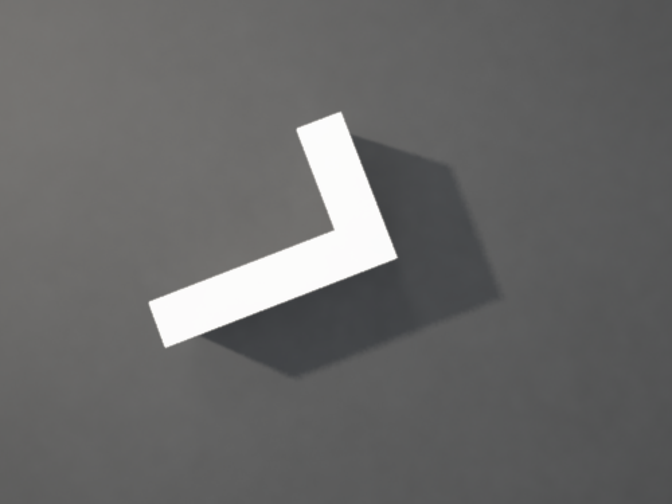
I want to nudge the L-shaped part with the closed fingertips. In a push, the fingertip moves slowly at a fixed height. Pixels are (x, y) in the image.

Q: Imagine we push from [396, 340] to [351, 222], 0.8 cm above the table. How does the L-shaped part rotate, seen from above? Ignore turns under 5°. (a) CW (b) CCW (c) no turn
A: b
